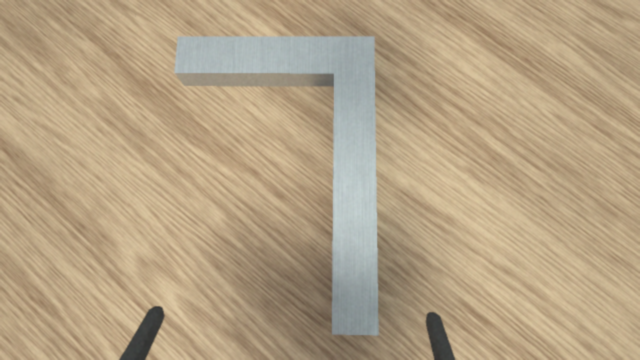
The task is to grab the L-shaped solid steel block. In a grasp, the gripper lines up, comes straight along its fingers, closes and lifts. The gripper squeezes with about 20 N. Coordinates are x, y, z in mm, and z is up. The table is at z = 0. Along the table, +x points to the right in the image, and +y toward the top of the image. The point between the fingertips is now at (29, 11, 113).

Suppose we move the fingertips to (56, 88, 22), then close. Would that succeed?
No.

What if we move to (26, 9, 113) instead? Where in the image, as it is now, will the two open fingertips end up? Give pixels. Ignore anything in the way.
(153, 318) and (415, 324)

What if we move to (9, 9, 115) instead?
(85, 321) and (350, 327)

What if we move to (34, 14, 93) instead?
(202, 296) and (426, 301)
